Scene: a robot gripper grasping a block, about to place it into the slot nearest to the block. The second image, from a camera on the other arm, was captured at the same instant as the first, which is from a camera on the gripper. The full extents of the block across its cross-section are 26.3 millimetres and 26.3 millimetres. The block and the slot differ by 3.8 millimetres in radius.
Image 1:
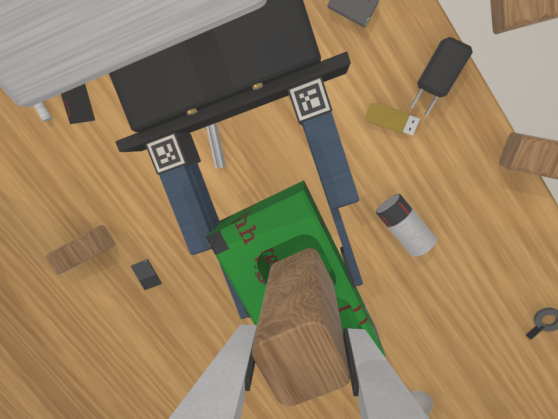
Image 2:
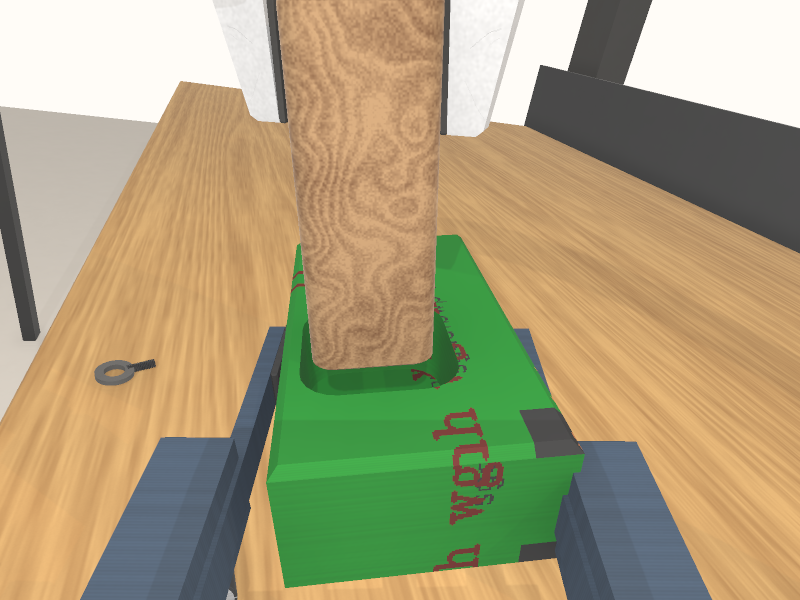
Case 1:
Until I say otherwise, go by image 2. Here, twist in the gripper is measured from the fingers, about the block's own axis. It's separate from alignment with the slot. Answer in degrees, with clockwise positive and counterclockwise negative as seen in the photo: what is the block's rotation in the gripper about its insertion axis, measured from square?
-26.8°
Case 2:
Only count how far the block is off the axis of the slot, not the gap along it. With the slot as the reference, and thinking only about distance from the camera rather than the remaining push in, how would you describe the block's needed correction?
Closer to the camera
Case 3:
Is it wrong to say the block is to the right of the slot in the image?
Yes
